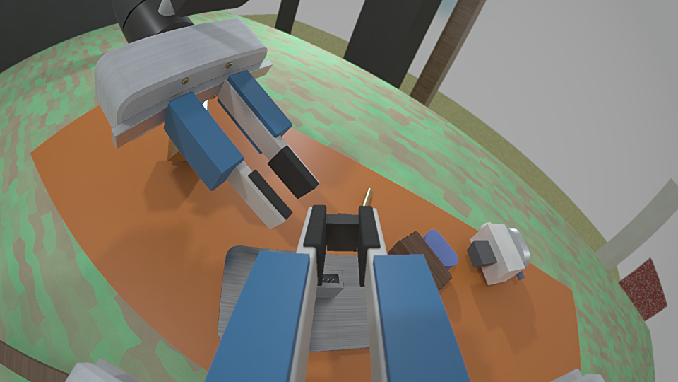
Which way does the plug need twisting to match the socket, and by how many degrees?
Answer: Counterclockwise, 9°
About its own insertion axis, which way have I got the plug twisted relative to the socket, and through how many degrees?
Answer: Clockwise, through 9 degrees.
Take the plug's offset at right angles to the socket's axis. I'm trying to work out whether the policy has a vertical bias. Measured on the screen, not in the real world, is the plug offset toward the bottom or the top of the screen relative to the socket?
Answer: Top
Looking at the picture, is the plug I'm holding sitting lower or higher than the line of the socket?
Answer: higher
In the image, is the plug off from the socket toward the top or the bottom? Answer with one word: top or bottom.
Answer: top
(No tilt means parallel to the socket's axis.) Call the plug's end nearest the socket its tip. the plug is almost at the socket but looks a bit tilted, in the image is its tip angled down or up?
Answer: its tip is angled down.
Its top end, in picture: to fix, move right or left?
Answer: right
